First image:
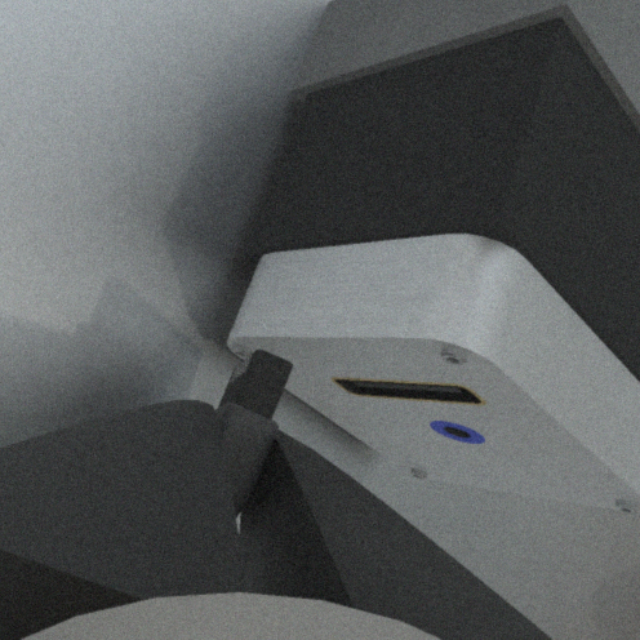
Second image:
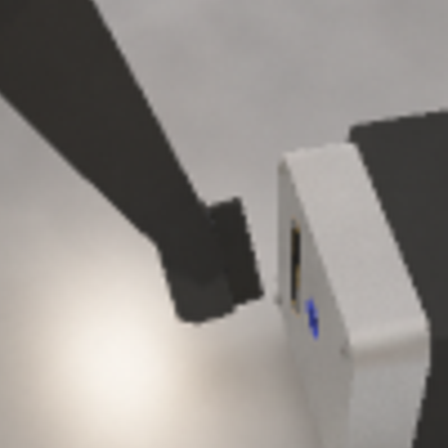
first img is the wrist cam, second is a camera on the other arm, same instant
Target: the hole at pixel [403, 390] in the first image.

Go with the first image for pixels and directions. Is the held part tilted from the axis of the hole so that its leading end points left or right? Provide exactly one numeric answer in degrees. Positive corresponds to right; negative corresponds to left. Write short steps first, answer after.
Leading end at (261, 366)
10 mm back along its center line: (242, 413)
If it were straight, that would be at (243, 413)
The difference has a component of 1.7 px left
At about 5.17 px/mm, that's 1.7 / 5.17 = 0.3 mm
Its back end leans asin(0.3 / 10) = 2° that way, so its leading end points right
=> +2

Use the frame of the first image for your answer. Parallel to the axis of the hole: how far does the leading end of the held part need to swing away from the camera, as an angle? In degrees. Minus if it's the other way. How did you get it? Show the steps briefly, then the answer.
If it were straight, the held part would be seen about 73° from end-on
It's seen about 80° from end-on
Its back end leans 80 - 73 = 7° away from the camera, so its leading end points towards the camera
=> +7

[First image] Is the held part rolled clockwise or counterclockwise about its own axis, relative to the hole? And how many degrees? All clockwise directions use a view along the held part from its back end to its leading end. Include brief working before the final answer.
Across its leading end, its midline runs from (244, 359) to (278, 374)
Matched to the hole, that would run from (249, 359) to (273, 373)
So it's rolled about 33° counterclockwise
=> Counterclockwise, 33°

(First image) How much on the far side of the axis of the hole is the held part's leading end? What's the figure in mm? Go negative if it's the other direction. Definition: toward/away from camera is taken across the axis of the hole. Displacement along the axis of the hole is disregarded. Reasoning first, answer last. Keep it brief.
The first image: leading end at (261, 366), hole at (403, 390)
The second image: leading end at (252, 248), hole at (295, 268)
Let g be the gap along the axis, d the offset away from the first image's camera, and s the offset to the right in the first image
s ≈ -28.0 mm
In the first image it looks 4.2 mm out along the axis: 0.95 g + 0.31 d + 0.03 s = 4.2
In the second image it looks -8.6 mm across the axis (down is positive): 1.0 d + 0.02 s = -8.6
Solving: g = 7.9 mm, d = -8.0 mm
=> -8.0

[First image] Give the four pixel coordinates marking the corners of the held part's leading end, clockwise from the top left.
(233, 368), (258, 347), (295, 363), (264, 382)

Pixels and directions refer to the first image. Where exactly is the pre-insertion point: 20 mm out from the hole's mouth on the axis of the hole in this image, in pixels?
(374, 483)

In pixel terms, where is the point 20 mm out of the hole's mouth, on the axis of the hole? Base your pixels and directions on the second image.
(231, 279)

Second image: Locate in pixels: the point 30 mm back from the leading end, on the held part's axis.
(164, 273)

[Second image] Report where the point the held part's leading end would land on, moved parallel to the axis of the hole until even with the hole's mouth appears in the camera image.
(275, 244)

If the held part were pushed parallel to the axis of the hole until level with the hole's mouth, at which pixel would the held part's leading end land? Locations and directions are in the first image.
(275, 331)

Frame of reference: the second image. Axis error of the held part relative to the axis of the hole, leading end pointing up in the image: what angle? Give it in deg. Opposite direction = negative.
+6

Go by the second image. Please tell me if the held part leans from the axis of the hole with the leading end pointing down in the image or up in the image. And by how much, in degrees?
Up, 6°
